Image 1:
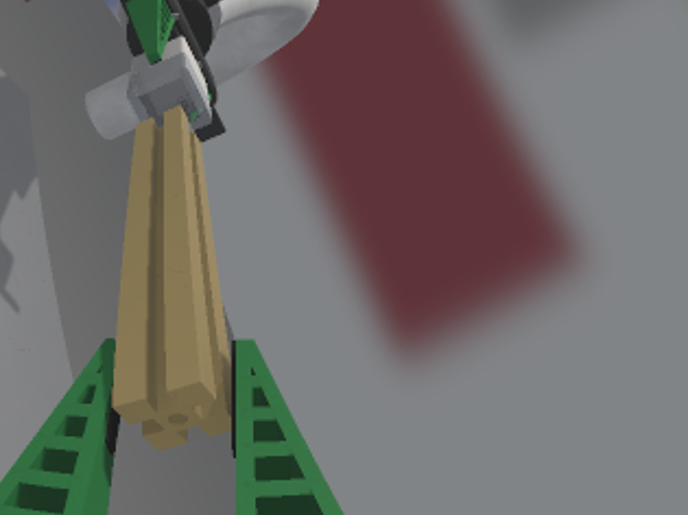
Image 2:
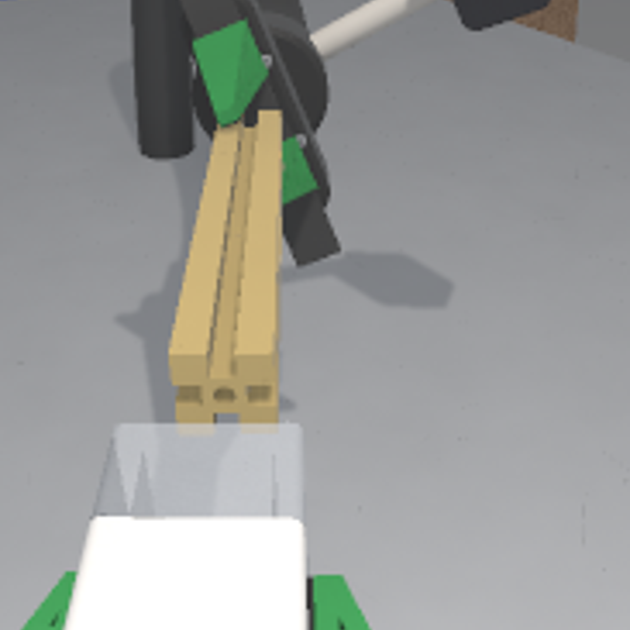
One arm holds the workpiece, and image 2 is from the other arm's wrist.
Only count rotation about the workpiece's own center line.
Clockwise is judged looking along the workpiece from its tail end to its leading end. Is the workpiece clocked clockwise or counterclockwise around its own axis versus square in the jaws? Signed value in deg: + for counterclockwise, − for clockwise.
21
